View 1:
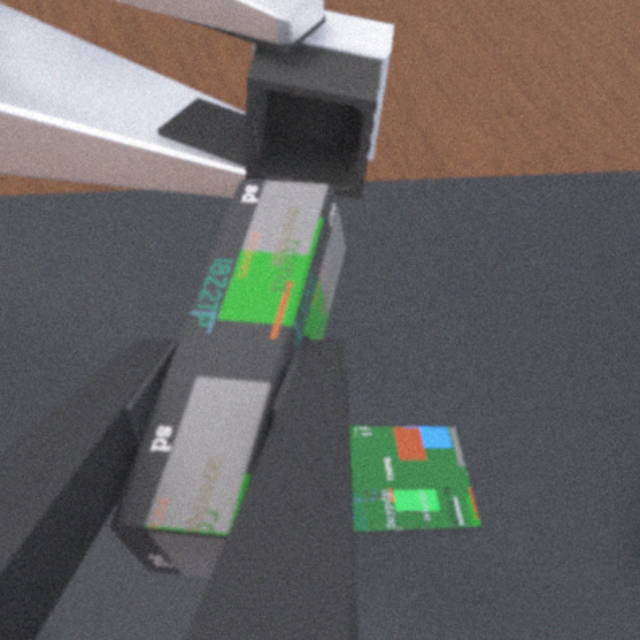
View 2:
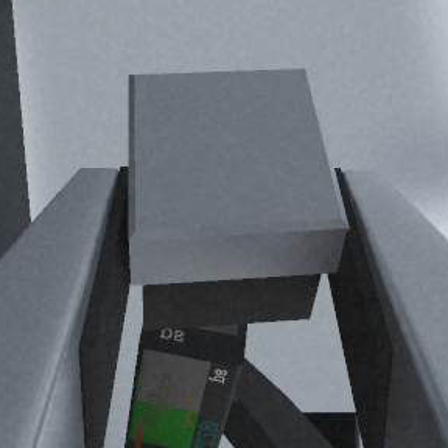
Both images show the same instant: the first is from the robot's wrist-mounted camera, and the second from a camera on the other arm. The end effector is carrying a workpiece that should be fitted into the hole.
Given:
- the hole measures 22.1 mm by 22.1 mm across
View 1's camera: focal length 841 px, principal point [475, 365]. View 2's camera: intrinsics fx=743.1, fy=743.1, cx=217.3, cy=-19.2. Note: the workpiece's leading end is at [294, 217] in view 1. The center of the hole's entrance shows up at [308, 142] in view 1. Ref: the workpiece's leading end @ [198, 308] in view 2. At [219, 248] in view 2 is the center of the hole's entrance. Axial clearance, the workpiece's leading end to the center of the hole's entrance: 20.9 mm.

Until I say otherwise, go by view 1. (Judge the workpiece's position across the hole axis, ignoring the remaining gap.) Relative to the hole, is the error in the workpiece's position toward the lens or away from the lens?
Away from the lens
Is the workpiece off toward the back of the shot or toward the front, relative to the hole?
Toward the back
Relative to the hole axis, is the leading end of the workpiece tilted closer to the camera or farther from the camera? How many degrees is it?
6° closer
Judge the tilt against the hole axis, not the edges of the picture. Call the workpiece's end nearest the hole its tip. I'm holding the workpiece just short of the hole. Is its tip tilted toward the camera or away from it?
Toward the camera.
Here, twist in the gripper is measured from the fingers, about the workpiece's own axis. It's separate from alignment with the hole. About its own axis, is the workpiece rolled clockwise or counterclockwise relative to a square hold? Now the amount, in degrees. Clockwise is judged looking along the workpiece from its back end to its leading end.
0°
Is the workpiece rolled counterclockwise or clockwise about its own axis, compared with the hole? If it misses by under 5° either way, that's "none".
Counterclockwise
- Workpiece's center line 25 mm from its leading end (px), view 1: [264, 312]
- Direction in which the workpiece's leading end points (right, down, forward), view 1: [0.10, -0.82, 0.57]
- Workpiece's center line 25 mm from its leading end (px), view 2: [183, 377]
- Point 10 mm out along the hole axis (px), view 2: [217, 278]
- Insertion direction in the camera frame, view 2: [0.05, -0.77, -0.64]
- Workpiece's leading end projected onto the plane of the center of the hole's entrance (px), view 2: [201, 250]
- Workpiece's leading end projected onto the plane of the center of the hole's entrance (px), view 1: [306, 154]
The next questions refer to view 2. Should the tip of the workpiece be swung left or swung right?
It should be swung left.
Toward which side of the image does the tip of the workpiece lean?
Right
